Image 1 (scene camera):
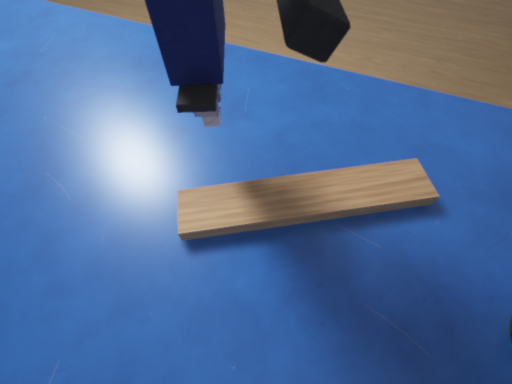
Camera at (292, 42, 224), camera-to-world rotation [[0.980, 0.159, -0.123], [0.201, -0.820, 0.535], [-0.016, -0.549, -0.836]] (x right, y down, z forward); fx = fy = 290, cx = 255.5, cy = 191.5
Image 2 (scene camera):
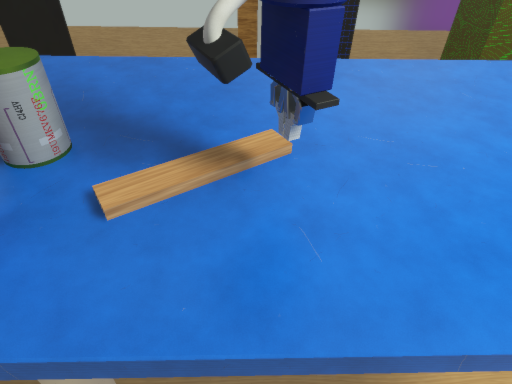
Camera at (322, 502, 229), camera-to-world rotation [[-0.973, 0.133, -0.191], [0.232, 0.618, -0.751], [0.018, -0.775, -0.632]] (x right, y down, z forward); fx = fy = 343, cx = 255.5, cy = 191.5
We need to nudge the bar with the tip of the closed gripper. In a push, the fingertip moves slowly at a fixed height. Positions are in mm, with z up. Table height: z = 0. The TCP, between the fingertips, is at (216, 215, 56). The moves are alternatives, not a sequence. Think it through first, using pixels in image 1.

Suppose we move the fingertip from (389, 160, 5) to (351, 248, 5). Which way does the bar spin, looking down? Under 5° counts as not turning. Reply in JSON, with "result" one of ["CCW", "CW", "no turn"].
Center of mass: (305, 197)
Path: (407, 240) to (360, 152)
Looking along the push, its line passes 69 mm right of the center of mass.
Pushing on the right turns it counterclockwise.
Answer: {"result": "CCW"}

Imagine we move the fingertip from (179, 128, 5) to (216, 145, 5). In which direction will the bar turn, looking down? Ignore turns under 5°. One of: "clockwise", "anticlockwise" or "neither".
Center of mass: (305, 197)
Path: (148, 229) to (197, 219)
The line of the push goes through the center of mass.
That leaves almost no lever to turn it.
Answer: neither

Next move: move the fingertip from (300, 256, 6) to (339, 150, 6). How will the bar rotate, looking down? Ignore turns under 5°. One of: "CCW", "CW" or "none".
Center of mass: (305, 197)
Path: (308, 138) to (343, 239)
Looking along the push, its line passes 21 mm left of the center of mass.
Pushing on the left turns it clockwise.
Answer: CW

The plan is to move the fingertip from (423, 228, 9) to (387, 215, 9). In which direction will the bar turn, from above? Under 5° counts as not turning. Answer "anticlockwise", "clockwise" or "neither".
Center of mass: (305, 197)
Path: (443, 176) to (402, 182)
The line of the push goes through the center of mass.
That leaves almost no lever to turn it.
Answer: neither

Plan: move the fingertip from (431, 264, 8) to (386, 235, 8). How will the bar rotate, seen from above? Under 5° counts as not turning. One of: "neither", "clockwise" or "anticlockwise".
Center of mass: (305, 197)
Path: (445, 149) to (399, 165)
Looking along the push, its line passes 2 mm left of the center of mass.
That leaves almost no lever to turn it.
Answer: neither

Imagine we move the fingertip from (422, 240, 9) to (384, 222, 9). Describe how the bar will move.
Center of mass: (305, 197)
Path: (438, 167) to (397, 176)
Looking along the push, its line passes 1 mm left of the center of mass.
That leaves almost no lever to turn it.
Answer: It slides along with almost no turn.
